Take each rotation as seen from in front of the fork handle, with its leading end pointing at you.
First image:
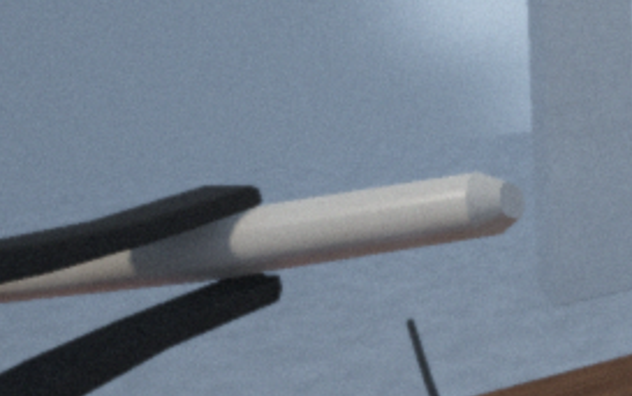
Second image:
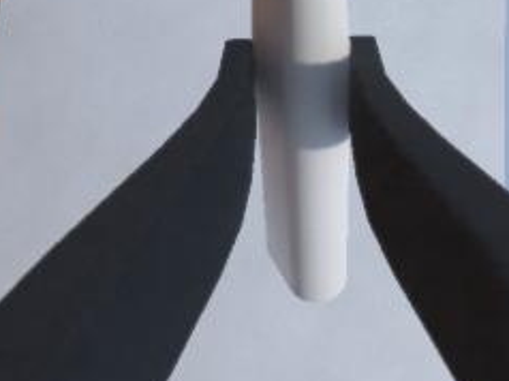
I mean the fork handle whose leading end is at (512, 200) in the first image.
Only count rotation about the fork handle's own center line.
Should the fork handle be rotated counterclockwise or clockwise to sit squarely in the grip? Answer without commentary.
Counterclockwise
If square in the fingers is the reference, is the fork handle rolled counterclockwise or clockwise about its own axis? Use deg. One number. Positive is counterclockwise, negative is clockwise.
-26
